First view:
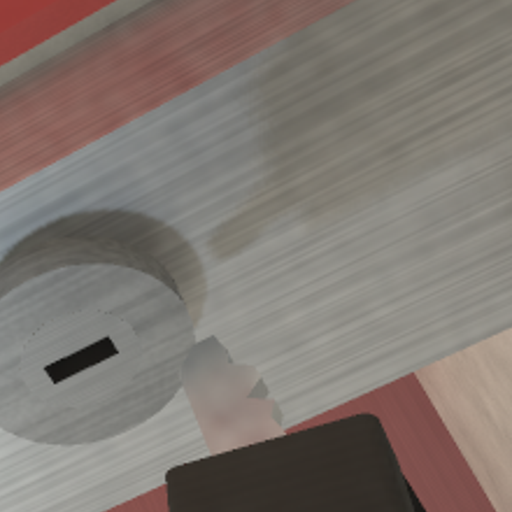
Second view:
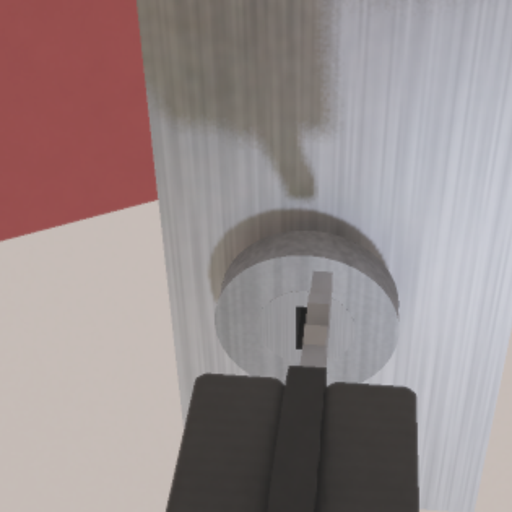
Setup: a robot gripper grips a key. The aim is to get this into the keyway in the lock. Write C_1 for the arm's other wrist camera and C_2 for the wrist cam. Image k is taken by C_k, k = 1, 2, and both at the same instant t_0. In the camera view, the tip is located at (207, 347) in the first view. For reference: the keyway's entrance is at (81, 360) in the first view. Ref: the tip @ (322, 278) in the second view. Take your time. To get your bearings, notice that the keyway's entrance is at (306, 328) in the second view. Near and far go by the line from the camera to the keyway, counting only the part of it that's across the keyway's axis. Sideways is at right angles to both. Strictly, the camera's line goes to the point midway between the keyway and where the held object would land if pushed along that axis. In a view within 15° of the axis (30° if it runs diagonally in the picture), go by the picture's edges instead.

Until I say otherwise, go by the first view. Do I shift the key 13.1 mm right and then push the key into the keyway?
Not yet. That move goes the wrong way. Shift the key 13.1 mm left. Then push it straight in.
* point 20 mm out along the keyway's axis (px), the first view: (120, 492)
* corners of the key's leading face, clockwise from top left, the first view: (193, 344), (213, 335), (221, 350), (201, 359)
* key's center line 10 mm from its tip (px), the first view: (236, 410)
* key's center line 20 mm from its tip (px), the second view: (309, 409)
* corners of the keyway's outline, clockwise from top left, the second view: (296, 306), (317, 307), (316, 350), (295, 349)
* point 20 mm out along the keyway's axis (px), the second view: (290, 453)
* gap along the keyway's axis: 4.5 mm
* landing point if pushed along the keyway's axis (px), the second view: (325, 256)
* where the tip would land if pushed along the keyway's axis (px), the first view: (195, 322)
